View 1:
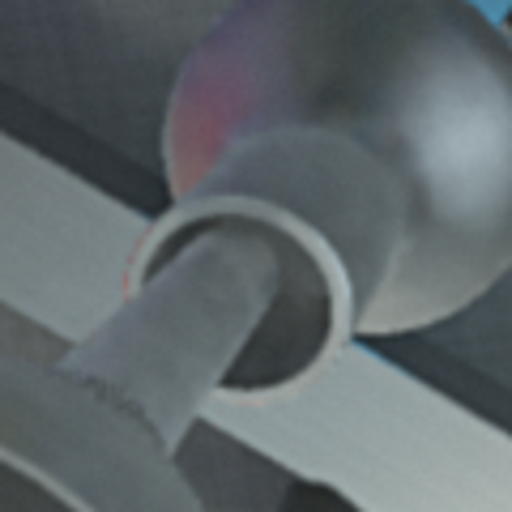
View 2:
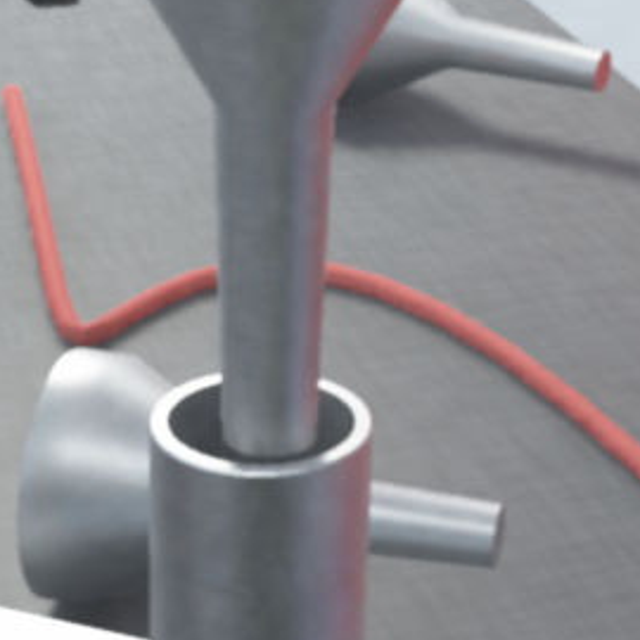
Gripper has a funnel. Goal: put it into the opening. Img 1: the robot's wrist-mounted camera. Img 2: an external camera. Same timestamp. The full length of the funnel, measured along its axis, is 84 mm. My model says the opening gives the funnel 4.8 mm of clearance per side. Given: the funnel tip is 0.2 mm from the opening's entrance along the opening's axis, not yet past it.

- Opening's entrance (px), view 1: (237, 304)
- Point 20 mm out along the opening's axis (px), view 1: (182, 371)

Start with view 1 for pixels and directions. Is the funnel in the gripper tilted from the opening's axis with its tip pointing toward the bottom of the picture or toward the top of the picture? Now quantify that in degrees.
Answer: 0 degrees

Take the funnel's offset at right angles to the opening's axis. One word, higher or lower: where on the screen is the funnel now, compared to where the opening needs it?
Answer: higher

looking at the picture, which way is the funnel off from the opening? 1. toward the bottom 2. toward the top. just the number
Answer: 2
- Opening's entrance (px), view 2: (261, 419)
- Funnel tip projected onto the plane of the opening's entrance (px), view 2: (269, 435)
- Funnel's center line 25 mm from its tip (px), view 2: (271, 254)
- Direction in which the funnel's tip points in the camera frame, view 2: [-0.04, 0.92, 0.40]
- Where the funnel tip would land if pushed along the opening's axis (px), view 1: (232, 271)
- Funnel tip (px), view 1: (232, 271)
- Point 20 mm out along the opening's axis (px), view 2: (262, 278)
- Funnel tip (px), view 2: (269, 434)
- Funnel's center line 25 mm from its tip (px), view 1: (160, 354)
